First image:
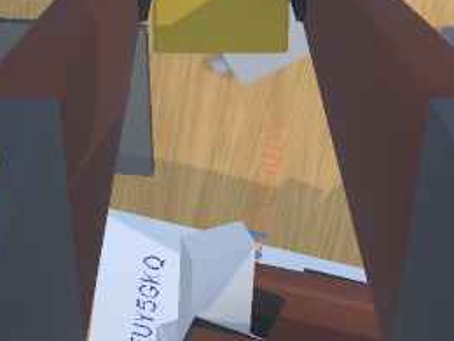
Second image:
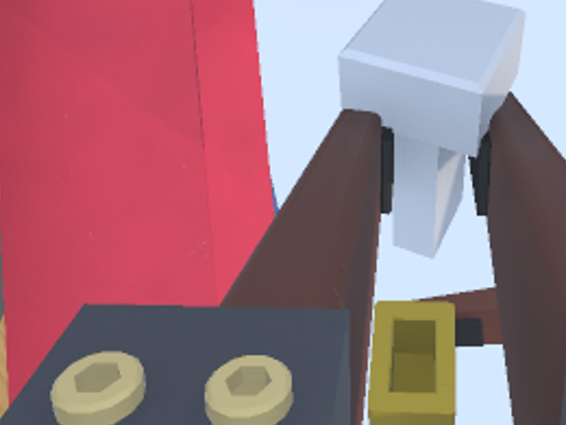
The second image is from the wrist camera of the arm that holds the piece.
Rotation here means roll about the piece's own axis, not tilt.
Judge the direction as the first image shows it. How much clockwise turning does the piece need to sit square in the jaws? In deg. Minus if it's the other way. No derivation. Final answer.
22
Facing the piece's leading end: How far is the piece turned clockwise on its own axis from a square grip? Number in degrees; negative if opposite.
-22
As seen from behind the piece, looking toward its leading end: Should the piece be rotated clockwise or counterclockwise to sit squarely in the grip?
counterclockwise
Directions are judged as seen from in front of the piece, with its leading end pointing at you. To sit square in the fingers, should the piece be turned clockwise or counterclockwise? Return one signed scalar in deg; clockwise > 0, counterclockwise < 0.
22
